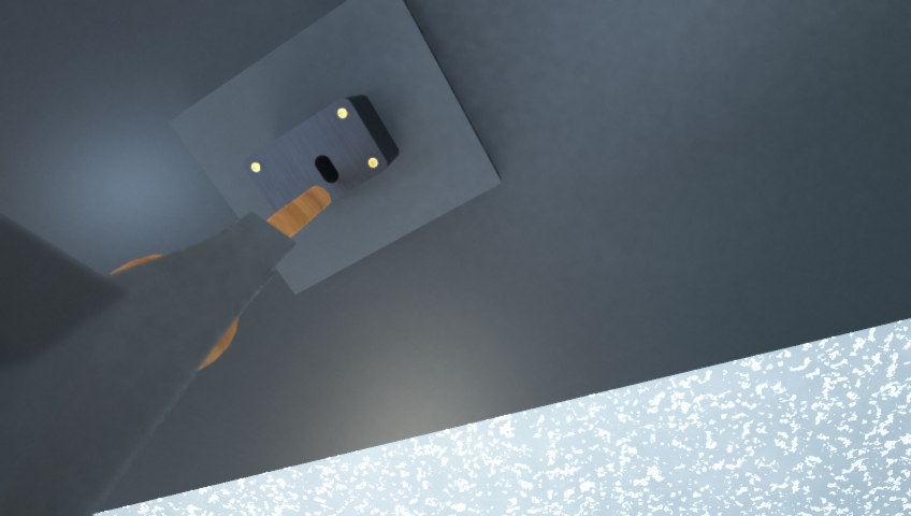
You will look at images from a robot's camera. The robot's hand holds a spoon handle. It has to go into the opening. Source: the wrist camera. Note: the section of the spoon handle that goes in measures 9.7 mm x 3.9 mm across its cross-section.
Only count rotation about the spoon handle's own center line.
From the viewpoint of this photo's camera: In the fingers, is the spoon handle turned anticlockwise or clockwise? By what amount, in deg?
Clockwise, 11 degrees
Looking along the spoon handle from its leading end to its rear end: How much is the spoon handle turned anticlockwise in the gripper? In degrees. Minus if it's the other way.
11
